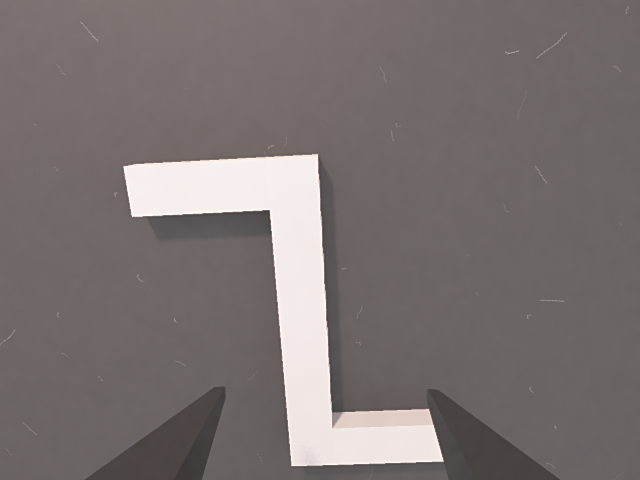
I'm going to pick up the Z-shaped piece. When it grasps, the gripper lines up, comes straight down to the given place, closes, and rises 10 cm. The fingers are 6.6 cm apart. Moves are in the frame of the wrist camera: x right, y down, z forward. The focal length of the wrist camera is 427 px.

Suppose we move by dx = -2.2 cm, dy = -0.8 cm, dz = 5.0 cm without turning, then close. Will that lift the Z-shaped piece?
Yes

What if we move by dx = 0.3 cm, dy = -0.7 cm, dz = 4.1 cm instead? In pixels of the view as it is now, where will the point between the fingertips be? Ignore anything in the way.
(330, 340)

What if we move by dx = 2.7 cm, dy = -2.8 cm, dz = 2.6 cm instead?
(393, 297)

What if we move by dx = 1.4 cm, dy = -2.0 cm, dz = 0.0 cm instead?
(368, 332)

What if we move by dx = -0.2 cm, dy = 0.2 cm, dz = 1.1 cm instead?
(318, 385)
